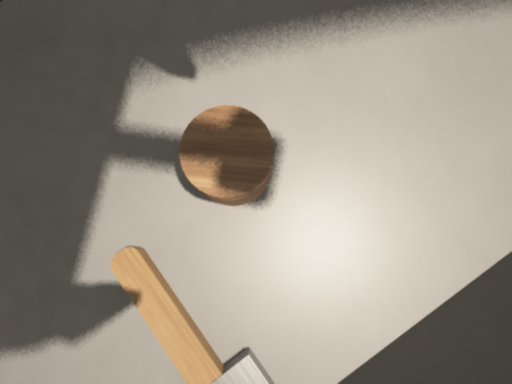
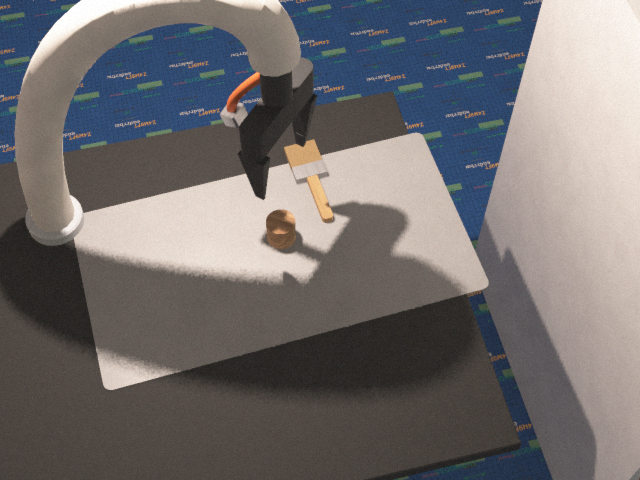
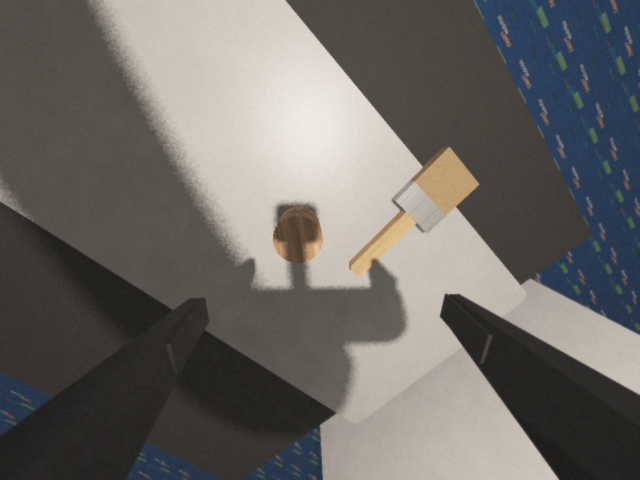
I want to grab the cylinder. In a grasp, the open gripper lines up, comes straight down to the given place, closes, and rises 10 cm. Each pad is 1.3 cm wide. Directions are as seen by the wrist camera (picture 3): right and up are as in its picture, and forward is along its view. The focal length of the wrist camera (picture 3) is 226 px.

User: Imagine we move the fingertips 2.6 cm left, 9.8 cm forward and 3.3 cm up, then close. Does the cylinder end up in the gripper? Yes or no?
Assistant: No

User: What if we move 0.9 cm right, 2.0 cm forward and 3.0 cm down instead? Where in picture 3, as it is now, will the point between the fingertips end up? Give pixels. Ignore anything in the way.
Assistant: (344, 352)

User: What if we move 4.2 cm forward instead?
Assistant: (325, 287)
